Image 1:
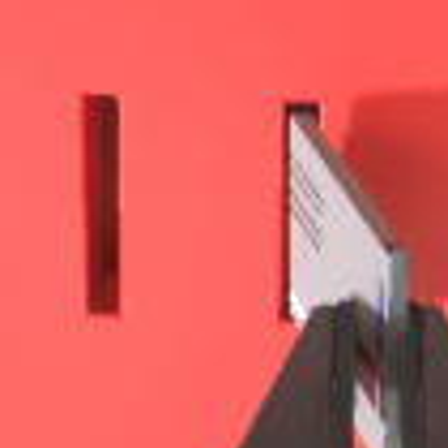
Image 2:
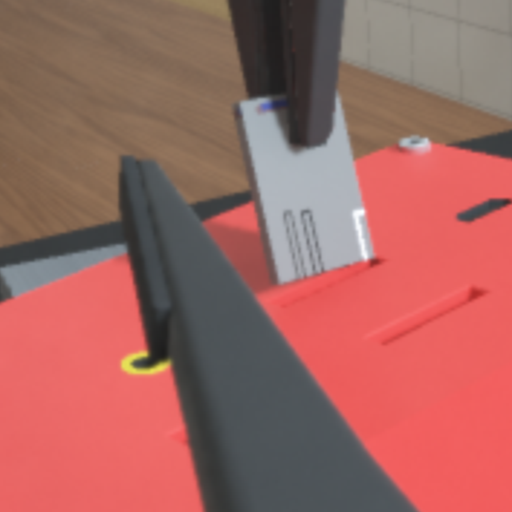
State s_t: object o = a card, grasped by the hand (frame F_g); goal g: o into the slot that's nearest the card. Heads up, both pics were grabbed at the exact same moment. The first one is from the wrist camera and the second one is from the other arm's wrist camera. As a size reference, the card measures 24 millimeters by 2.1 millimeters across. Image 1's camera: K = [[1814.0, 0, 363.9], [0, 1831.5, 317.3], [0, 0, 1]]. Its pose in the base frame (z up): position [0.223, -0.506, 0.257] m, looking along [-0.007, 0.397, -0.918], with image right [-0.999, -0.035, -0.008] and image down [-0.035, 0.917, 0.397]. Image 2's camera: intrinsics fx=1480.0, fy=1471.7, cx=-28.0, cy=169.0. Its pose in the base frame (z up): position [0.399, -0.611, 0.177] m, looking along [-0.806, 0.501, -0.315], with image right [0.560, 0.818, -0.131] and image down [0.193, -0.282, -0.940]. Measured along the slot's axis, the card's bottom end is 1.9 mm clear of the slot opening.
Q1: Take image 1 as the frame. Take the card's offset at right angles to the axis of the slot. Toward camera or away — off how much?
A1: 0.8 mm toward the camera.

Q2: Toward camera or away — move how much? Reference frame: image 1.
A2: 0.8 mm away from the camera.

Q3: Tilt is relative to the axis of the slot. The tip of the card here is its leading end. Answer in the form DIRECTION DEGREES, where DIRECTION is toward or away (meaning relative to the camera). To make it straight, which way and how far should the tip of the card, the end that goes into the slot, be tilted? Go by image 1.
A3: away 5

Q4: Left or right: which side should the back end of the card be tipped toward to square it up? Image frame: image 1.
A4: Left

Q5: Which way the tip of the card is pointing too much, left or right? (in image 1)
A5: It points too much to the left.
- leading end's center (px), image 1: [299, 215]
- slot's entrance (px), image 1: [300, 215]
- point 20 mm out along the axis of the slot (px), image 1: [292, 285]
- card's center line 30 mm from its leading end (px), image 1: [388, 356]
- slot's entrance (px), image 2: [327, 280]
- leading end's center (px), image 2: [324, 271]
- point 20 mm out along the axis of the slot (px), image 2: [321, 173]
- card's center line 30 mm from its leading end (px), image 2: [287, 104]
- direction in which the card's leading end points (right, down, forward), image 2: [0.21, 0.98, -0.03]
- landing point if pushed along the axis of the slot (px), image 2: [324, 281]
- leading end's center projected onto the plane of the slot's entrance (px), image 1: [300, 208]

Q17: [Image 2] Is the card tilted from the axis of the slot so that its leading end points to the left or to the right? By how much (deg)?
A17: right, 9 degrees

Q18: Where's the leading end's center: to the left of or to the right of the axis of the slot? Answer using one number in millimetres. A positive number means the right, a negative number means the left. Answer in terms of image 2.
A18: -0.5
